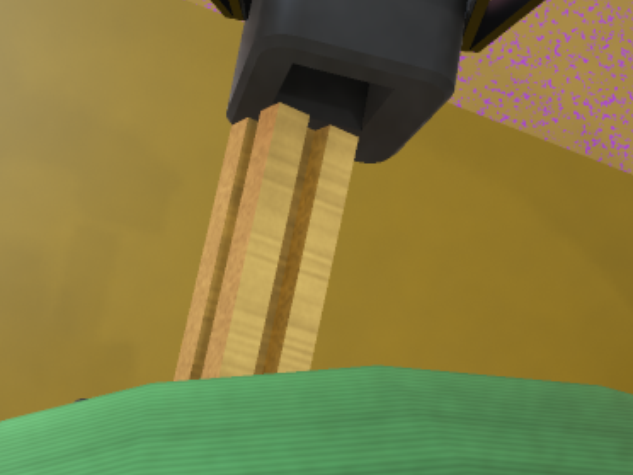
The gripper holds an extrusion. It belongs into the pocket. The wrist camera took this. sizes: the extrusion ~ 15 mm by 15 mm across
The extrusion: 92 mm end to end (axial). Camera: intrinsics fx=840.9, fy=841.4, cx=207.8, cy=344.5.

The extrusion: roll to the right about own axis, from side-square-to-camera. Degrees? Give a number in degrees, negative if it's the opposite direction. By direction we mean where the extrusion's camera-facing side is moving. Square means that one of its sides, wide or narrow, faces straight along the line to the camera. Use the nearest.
29

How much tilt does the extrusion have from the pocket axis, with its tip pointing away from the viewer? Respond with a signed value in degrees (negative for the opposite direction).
-3

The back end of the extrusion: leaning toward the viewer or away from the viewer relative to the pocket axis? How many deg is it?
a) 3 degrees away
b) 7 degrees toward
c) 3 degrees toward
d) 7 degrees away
a

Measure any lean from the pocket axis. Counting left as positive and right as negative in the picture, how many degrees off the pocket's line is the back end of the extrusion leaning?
2°

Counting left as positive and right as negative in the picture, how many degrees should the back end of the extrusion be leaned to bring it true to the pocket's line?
-2°

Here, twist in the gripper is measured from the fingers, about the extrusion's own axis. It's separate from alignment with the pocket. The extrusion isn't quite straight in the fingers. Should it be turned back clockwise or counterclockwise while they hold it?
It should be turned back counterclockwise, 26 degrees.

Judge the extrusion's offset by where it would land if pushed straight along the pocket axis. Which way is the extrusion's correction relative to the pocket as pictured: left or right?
Right

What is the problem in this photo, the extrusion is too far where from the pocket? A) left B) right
A

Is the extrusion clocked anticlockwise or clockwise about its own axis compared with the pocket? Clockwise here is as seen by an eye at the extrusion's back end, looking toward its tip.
Clockwise

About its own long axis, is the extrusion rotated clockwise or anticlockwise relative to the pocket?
Clockwise

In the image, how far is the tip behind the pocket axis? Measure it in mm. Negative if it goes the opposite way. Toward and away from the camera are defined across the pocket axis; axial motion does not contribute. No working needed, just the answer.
-0.7
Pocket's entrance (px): x=329, y=99
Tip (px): x=293, y=131
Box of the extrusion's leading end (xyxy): [231, 102, 358, 156]
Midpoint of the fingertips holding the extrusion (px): x=223, y=432
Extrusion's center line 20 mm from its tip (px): x=267, y=250
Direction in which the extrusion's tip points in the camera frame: [0.22, -0.97, 0.11]
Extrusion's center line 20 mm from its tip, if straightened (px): x=272, y=248
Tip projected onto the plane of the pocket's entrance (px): x=300, y=92
